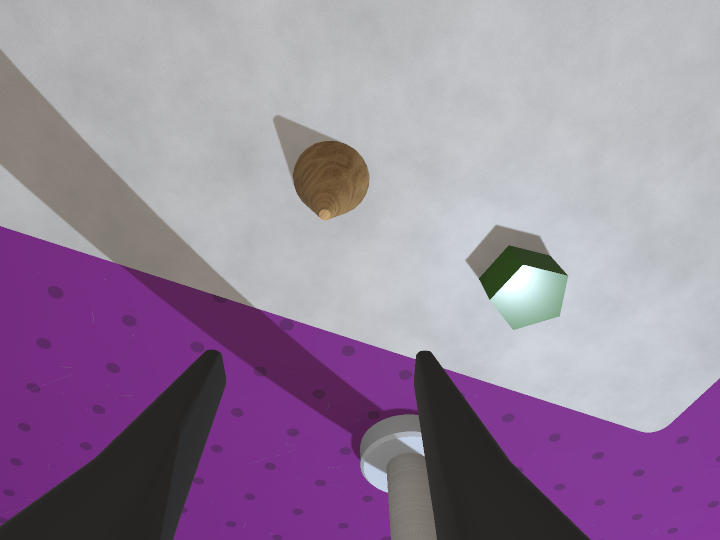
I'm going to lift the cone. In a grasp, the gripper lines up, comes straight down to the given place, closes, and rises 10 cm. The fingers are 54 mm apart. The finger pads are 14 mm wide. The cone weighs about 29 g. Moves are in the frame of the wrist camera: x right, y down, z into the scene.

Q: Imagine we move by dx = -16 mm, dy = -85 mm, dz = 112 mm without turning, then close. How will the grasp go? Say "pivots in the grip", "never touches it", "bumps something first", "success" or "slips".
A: never touches it

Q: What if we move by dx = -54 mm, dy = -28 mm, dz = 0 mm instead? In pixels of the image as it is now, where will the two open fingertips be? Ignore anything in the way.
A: (31, 268) and (223, 269)

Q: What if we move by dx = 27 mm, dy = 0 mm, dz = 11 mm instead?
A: (324, 358) and (498, 359)

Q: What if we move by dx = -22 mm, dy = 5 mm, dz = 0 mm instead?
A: (145, 382) and (336, 383)

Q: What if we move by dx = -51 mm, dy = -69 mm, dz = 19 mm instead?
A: (87, 142) and (252, 143)

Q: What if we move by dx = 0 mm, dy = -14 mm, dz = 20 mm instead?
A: (243, 309) and (407, 310)

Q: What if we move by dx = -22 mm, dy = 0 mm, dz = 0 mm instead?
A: (147, 366) and (338, 367)

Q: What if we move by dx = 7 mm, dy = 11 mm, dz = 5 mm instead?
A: (252, 401) and (435, 401)
